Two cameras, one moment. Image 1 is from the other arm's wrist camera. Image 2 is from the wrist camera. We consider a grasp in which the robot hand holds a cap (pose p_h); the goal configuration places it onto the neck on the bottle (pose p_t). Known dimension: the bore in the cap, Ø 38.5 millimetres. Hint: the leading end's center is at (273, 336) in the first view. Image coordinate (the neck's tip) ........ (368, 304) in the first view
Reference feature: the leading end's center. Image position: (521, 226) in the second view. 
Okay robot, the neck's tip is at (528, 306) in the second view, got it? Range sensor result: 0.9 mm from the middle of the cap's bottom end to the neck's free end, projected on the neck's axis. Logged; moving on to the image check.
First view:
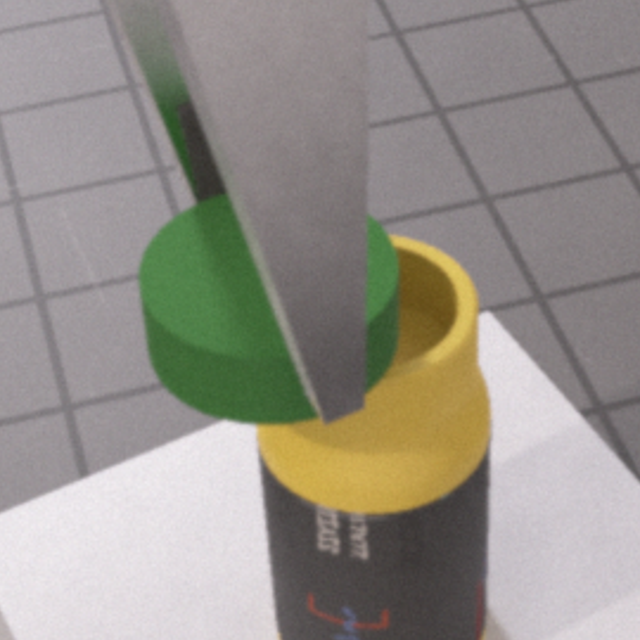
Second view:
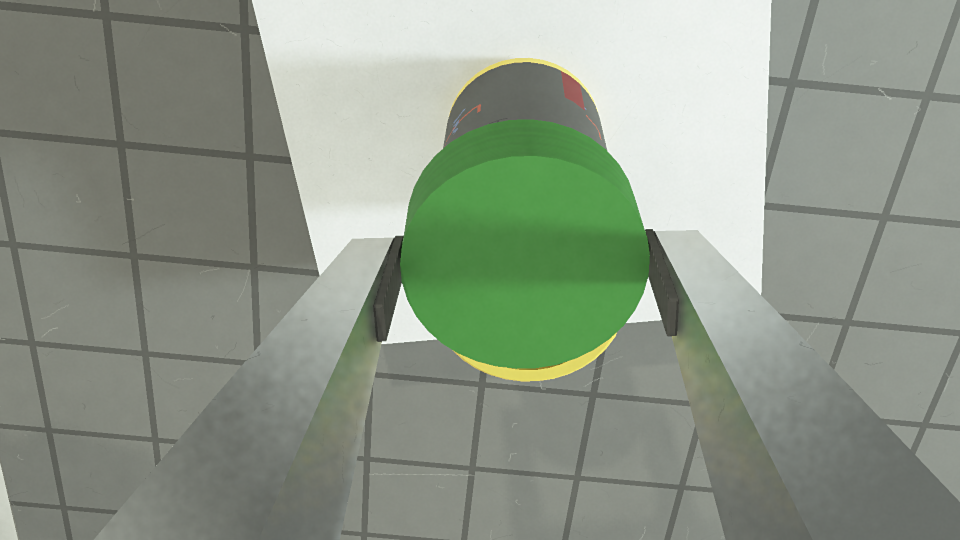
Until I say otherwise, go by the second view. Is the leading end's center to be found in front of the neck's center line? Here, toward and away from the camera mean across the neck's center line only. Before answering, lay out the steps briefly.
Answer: The second view: leading end at (521, 226), neck at (528, 306)
The first view: leading end at (273, 336), neck at (368, 304)
Let g be the gap along the axis, d the offset away from the second view's camera, and s the offset to the right in the second view
s ≈ -0.9 mm
In the second view it looks -14.3 mm out along the axis: 0.54 g + 0.84 d = -14.3
In the first view it looks -15.7 mm across the axis (right is positive): 0.92 d - 0.39 s = -15.7
Solving: g = 0.7 mm, d = -17.4 mm
Final answer: Yes
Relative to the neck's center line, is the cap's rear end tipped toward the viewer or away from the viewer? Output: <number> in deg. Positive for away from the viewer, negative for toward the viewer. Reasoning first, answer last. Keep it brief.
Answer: If it were straight, the cap would be seen about 28° from end-on
It's seen about 29° from end-on
Its rear end leans 29 - 28 = 1° away from the viewer, so its leading end points toward the viewer
Final answer: 1
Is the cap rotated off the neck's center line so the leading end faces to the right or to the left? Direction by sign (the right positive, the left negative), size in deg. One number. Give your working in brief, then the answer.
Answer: Leading end at (521, 226)
10 mm back along its center line: (523, 254)
If it were straight, that would be at (522, 253)
The difference has a component of 1.4 px to the right
At about 5.92 px/mm, that's 1.4 / 5.92 = 0.2 mm
Its rear end leans asin(0.2 / 10) = 1° that way, so its leading end points to the left
Final answer: -1
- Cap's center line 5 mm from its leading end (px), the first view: (271, 314)
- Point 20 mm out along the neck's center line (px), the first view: (365, 213)
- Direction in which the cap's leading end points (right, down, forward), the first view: [0.03, 0.74, 0.67]
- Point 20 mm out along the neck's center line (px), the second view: (530, 369)
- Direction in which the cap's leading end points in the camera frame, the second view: [0.01, -0.52, 0.85]
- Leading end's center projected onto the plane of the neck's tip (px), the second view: (521, 224)
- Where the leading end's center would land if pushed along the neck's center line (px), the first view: (273, 340)
